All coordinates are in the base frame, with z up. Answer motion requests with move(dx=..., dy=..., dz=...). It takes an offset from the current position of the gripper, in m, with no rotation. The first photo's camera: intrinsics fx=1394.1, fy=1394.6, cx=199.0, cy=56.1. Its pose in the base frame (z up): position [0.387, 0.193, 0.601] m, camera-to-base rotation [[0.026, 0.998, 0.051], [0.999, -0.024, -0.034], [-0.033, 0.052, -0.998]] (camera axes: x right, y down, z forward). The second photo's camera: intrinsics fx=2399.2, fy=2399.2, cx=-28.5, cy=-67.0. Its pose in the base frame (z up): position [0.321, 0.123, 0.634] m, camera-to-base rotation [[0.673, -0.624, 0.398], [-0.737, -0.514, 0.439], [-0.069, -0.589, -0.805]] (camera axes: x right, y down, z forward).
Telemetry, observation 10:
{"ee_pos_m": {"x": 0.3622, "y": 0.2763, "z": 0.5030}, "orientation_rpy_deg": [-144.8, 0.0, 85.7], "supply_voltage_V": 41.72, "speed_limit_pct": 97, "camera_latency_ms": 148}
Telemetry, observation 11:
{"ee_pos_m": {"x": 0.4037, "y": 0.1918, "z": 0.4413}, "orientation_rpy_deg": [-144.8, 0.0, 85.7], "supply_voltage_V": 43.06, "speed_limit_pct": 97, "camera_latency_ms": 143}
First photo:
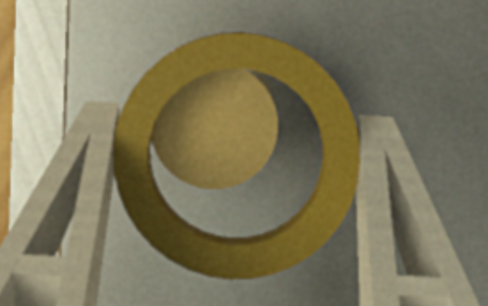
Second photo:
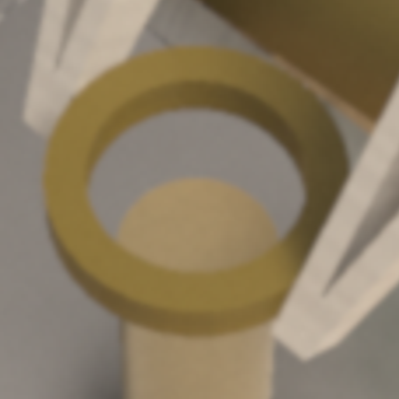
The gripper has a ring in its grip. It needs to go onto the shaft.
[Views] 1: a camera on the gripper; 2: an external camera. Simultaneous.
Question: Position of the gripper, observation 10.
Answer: {"x": 0.3622, "y": 0.2763, "z": 0.5030}
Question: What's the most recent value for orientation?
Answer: [-144.8, 0.0, 85.7]
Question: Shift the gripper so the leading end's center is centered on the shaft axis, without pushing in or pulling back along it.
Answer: move(dx=-0.0029, dy=-0.0026, dz=0.0000)
